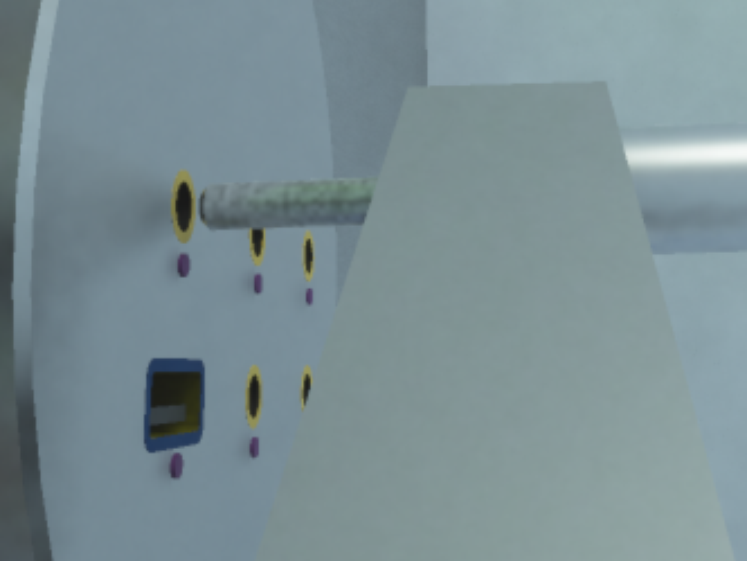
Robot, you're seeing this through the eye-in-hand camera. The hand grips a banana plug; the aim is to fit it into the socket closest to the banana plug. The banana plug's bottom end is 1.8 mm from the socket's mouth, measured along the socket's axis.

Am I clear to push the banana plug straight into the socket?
Yes. It's lined up and straight, so guide it straight in.
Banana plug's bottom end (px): x=204, y=207
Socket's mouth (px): x=183, y=206
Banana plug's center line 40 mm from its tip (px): x=672, y=189
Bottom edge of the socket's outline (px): x=183, y=232
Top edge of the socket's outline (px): x=183, y=181
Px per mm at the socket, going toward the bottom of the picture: 11.7
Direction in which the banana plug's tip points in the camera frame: [-1.00, 0.04, 0.04]
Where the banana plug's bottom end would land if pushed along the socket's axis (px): x=183, y=208
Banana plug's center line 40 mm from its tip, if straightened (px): x=672, y=190
